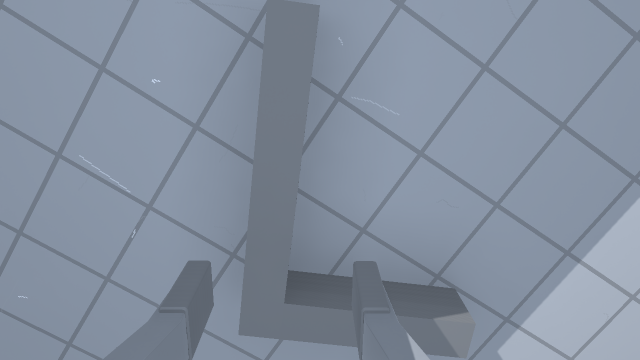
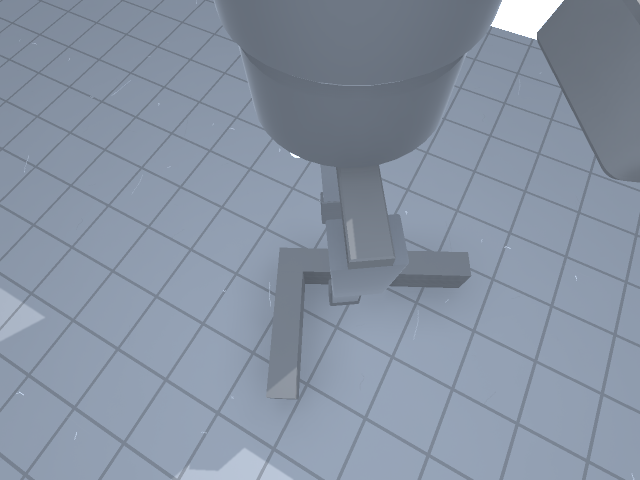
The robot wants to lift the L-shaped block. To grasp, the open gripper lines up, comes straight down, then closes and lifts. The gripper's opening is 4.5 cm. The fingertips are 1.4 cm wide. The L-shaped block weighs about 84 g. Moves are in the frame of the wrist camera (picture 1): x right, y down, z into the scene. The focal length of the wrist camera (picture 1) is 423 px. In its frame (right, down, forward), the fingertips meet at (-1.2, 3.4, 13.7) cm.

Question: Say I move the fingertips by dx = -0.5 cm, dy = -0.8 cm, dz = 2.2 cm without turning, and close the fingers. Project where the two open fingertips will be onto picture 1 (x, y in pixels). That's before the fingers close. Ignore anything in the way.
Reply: (214, 248) and (334, 249)

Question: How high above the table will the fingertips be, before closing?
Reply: 2.9 cm

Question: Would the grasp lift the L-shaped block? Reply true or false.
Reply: false

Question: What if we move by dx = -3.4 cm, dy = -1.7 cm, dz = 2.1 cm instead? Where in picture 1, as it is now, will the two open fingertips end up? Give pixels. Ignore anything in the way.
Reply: (135, 225) and (256, 225)

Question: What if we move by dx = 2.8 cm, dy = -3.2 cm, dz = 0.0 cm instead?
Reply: (300, 183) and (439, 184)
